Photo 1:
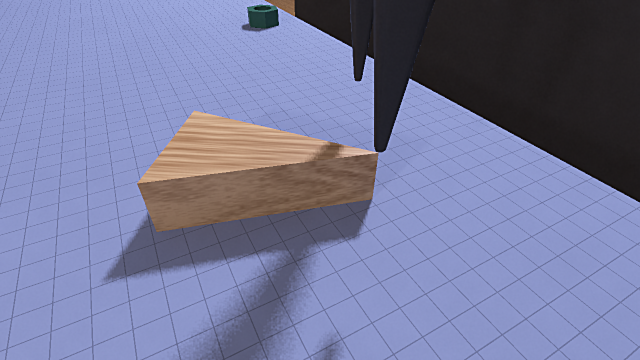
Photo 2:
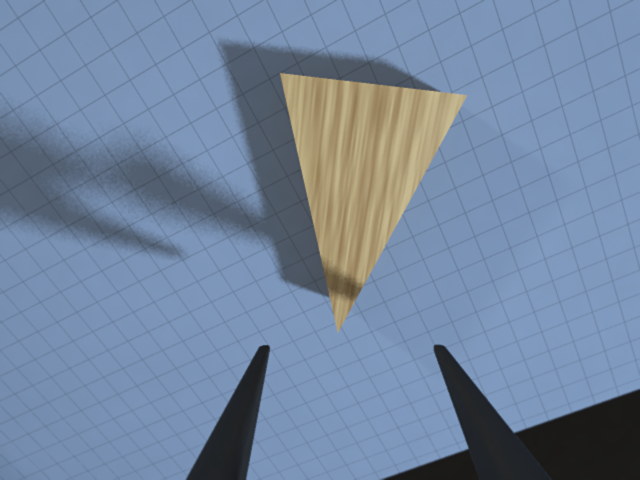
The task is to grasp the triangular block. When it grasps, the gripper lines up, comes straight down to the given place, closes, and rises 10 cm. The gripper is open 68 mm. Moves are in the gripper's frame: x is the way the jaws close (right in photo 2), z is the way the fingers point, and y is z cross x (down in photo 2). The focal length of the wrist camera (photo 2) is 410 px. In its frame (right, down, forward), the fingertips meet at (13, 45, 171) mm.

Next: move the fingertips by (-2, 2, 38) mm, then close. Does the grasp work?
Yes.

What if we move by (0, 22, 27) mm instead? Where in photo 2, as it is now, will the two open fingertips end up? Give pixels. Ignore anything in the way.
(279, 354) and (416, 353)

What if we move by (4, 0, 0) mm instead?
(278, 348) and (442, 347)

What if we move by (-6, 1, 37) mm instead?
(268, 305) and (403, 305)

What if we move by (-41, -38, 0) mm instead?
(157, 265) and (333, 264)

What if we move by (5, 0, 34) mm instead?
(287, 306) and (425, 306)

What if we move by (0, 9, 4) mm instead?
(272, 360) and (429, 360)
